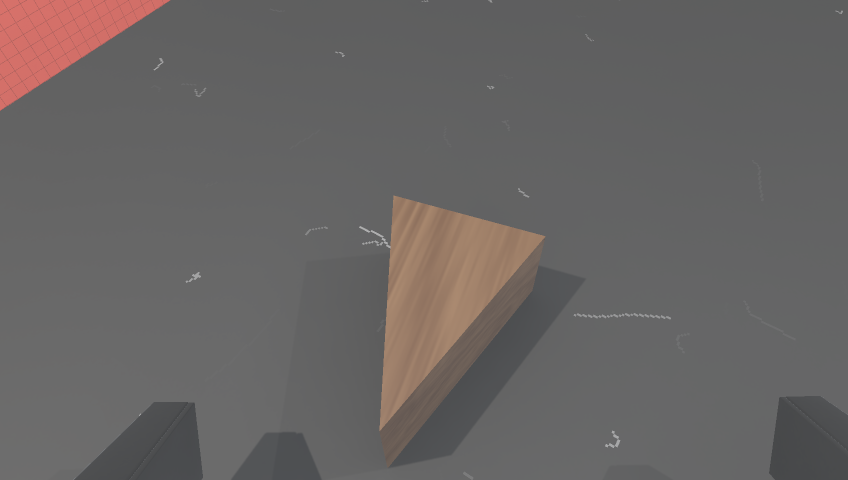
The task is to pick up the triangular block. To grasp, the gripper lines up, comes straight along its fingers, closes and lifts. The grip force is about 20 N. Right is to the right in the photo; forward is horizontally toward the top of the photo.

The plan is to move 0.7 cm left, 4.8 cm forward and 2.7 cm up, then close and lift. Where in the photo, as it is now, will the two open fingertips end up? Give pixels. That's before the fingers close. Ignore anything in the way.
(173, 158) and (715, 151)

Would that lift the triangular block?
No
